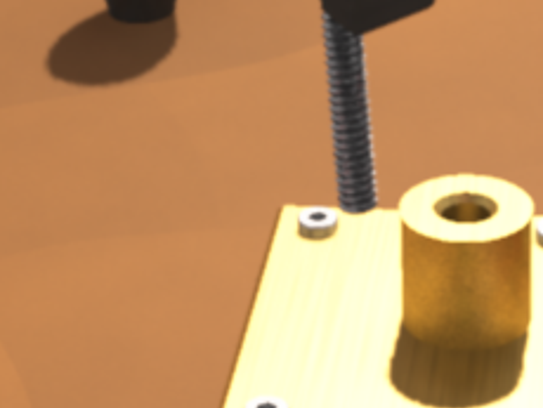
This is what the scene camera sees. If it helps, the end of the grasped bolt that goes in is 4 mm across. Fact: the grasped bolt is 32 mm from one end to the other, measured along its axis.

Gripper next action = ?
Swing the grasped bolt's rear end 3.2° right and 5.4° closer to the camera, pivoting on its leading end. Move the grasped bolt 10.9 mm right and 13.3 mm farther from the camera. Then push it straight in.
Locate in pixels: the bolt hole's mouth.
(465, 207)
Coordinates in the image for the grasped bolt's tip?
(358, 208)
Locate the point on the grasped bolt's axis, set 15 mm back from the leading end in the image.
(345, 65)
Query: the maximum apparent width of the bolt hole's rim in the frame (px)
51 px
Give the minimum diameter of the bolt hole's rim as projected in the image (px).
25 px
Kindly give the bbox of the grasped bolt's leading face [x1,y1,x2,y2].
[338, 200, 377, 216]
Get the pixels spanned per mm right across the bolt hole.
9.6
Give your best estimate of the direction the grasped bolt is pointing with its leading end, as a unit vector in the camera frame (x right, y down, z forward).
[0.10, 0.93, 0.35]
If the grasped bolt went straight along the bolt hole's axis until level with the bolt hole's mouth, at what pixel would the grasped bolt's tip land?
(360, 274)
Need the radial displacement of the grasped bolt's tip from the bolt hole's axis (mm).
17.1 mm
